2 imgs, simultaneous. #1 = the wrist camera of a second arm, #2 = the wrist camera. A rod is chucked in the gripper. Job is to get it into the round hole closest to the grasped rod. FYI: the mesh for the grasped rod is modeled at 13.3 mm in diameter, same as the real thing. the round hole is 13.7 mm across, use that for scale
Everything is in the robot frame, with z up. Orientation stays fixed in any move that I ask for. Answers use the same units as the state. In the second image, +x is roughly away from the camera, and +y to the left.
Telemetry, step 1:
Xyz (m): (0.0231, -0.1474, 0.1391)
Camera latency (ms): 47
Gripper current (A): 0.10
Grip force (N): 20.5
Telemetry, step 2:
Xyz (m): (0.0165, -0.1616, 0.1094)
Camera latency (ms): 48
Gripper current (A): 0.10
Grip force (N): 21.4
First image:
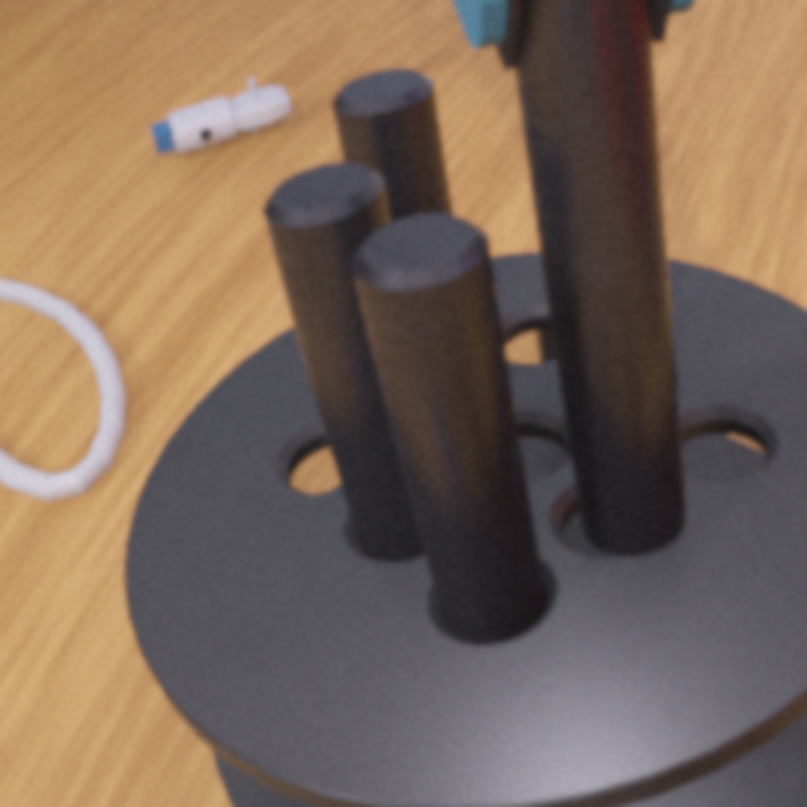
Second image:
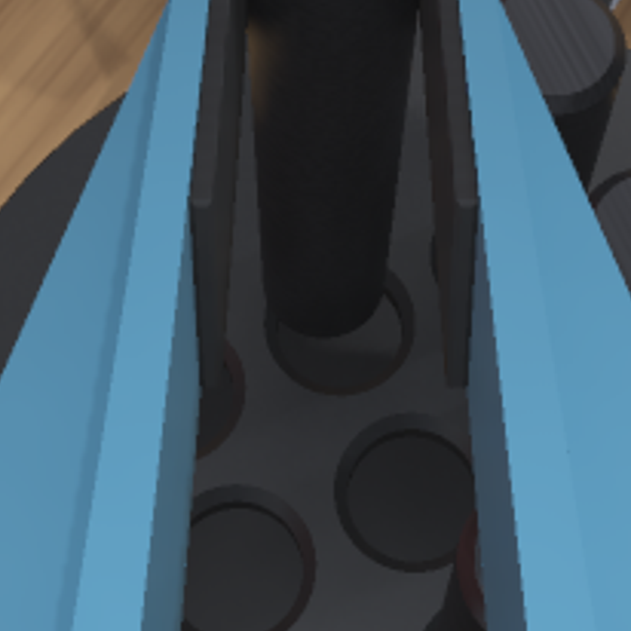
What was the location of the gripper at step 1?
(0.0231, -0.1474, 0.1391)

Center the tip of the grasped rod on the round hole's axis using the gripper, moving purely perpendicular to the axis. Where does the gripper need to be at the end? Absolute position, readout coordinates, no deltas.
(0.0124, -0.1637, 0.1094)

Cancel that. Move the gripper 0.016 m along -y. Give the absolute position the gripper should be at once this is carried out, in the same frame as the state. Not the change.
(0.0165, -0.1776, 0.1094)

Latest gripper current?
0.10 A
